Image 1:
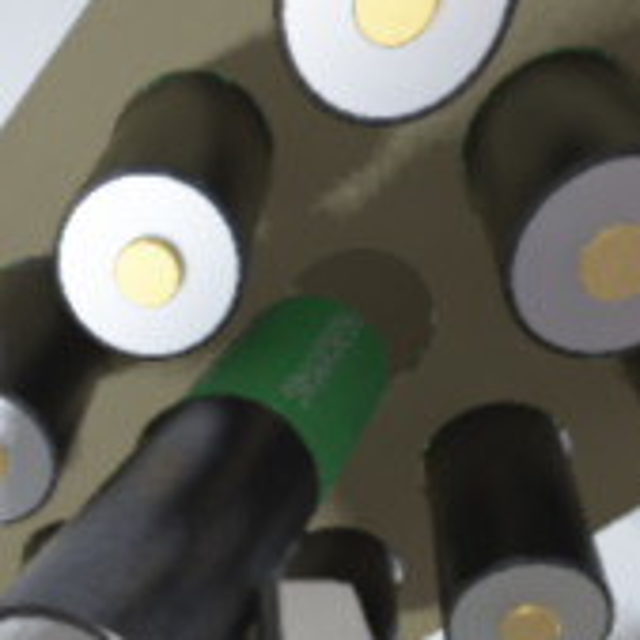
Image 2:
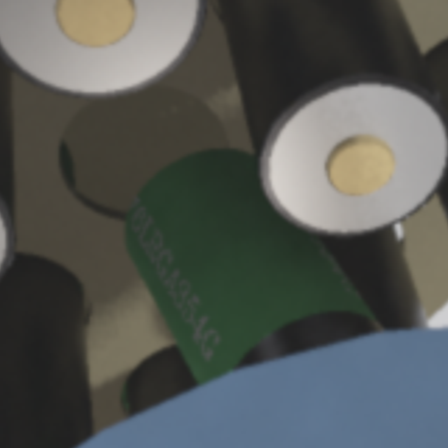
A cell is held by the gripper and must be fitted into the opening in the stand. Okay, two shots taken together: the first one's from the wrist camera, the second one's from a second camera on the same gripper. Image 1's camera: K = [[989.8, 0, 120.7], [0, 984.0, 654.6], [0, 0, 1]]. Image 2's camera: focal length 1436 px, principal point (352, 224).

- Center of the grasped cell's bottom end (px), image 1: (308, 370)
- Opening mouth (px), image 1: (354, 326)
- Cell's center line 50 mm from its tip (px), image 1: (143, 599)
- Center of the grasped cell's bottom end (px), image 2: (201, 214)
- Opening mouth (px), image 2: (144, 155)
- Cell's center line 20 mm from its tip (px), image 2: (273, 330)
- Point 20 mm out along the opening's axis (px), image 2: (159, 265)
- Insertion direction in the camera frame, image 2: [-0.19, -0.62, 0.76]
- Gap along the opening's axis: 12.7 mm
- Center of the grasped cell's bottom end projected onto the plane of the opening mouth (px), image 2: (189, 147)
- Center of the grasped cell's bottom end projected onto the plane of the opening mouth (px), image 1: (311, 327)
